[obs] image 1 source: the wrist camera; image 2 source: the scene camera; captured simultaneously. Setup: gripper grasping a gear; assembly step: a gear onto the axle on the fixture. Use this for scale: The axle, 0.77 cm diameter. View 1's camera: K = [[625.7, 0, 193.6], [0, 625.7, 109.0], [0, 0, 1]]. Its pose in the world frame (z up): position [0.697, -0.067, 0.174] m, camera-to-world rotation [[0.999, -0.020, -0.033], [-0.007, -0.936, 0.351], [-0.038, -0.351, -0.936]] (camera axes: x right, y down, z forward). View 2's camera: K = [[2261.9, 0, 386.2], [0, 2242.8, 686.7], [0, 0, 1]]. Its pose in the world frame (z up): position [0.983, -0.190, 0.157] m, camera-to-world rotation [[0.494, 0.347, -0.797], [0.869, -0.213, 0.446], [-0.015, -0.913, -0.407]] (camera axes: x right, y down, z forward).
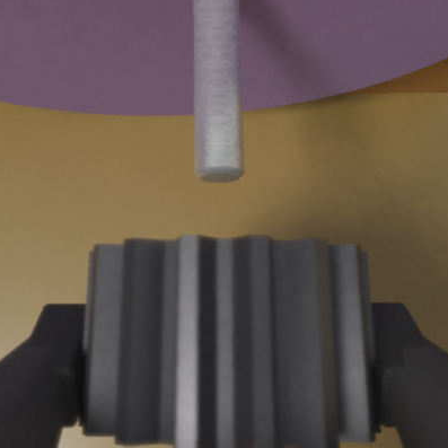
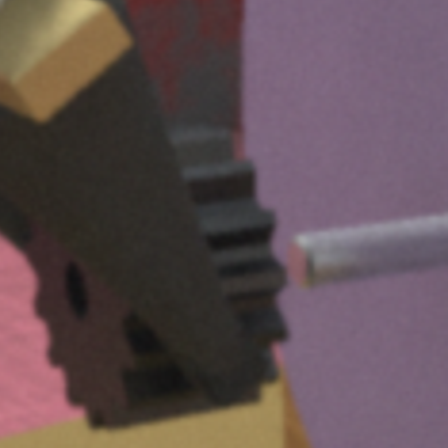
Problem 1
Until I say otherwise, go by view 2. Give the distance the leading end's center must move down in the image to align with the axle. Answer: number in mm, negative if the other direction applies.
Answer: 0.9

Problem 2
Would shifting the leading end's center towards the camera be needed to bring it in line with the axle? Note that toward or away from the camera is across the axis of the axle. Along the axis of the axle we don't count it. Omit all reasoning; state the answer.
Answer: No

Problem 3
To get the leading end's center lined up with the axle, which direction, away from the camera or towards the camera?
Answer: Away

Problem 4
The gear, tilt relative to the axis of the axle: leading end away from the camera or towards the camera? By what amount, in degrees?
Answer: 1.1 degrees towards

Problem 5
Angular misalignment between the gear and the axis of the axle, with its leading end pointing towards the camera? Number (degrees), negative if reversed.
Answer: 1.1
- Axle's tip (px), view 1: [219, 178]
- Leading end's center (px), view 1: [226, 253]
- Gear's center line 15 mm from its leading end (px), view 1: [227, 364]
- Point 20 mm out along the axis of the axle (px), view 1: [221, 315]
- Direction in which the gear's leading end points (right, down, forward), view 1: [0.01, -0.94, 0.33]
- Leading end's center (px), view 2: [227, 266]
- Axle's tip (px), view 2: [297, 262]
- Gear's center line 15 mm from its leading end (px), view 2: [128, 282]
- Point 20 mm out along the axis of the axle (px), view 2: [169, 281]
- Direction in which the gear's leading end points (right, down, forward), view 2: [0.88, -0.23, 0.42]
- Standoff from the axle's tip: 11.5 mm
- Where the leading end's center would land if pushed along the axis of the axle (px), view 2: [299, 256]
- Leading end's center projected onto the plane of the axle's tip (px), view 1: [225, 176]
